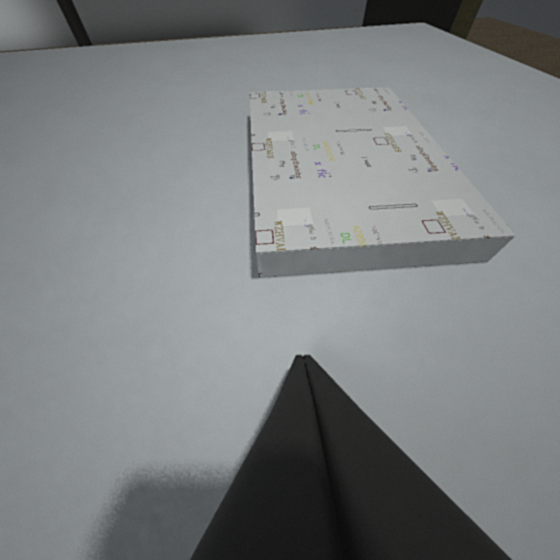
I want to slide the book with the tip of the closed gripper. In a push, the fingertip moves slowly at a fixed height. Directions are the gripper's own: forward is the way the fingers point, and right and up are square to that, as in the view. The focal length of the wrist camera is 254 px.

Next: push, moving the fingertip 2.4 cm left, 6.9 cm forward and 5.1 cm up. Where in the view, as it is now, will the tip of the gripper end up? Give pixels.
(254, 225)

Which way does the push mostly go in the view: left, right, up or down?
up

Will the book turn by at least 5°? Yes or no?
Yes
